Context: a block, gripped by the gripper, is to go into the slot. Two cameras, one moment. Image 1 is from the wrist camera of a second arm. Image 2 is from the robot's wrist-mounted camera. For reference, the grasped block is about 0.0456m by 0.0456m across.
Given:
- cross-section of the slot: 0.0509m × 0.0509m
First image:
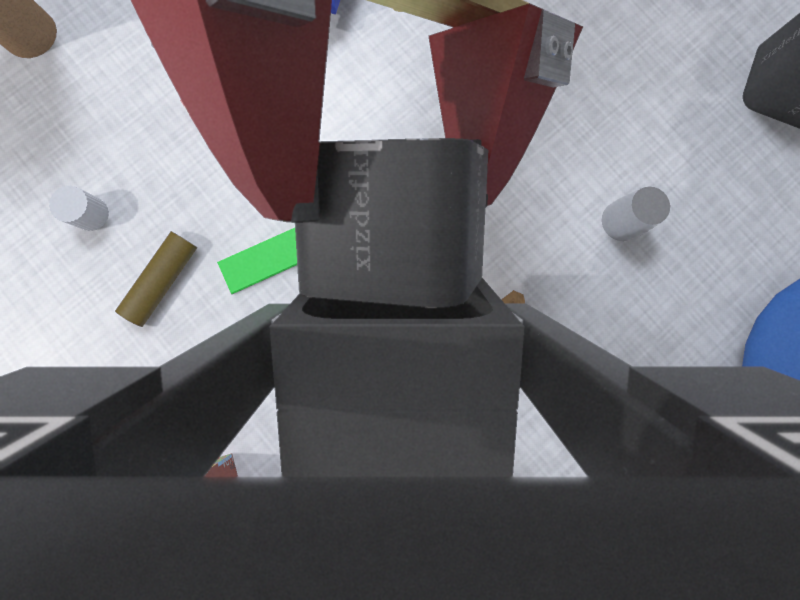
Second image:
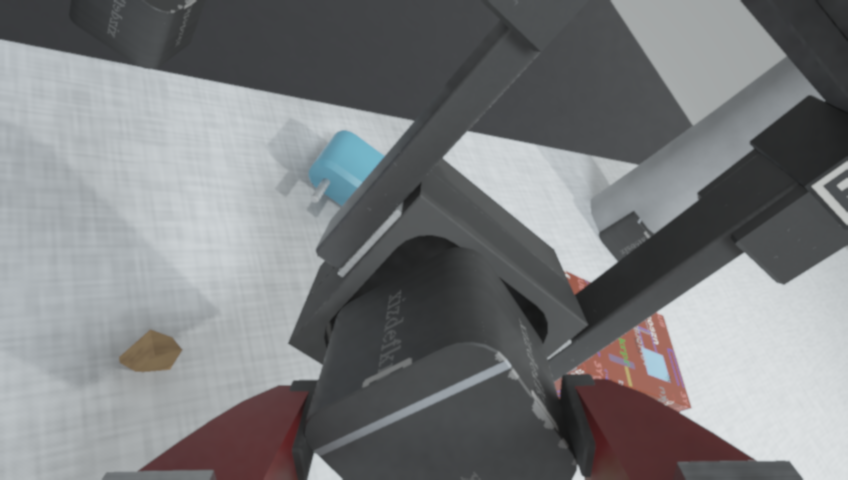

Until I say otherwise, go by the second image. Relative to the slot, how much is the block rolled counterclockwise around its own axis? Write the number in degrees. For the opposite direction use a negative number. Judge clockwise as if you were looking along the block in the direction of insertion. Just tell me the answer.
-18
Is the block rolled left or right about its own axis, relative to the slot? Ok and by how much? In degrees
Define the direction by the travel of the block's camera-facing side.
Right, 18 degrees
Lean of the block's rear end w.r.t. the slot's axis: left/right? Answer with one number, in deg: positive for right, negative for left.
0
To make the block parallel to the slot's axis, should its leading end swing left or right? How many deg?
0 degrees
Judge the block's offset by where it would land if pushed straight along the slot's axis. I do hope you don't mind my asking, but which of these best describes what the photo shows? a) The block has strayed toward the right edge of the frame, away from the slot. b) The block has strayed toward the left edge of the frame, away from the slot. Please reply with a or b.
a
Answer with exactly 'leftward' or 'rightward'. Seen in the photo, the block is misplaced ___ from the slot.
rightward
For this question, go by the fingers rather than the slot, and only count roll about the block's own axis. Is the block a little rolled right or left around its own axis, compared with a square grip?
Left
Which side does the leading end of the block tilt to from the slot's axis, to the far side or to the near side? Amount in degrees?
0 degrees
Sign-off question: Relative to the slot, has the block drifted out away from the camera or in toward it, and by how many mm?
In toward the camera, 1.8 mm
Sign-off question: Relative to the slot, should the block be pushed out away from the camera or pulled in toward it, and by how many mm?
Out away from the camera, 1.8 mm
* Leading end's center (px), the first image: [397, 283]
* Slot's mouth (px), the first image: [397, 293]
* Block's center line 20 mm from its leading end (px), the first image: [396, 213]
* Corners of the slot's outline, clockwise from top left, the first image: [326, 276], [469, 276], [501, 319], [292, 319]
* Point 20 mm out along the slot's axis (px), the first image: [397, 226]
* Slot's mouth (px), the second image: [435, 335]
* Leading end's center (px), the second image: [441, 338]
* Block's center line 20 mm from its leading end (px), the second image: [441, 391]
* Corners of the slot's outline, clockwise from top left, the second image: [423, 218], [565, 327], [444, 428], [308, 343]
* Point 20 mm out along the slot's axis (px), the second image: [434, 385]
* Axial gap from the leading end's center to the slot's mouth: 3.7 mm
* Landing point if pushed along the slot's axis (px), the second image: [441, 330]
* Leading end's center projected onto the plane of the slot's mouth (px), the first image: [397, 295]
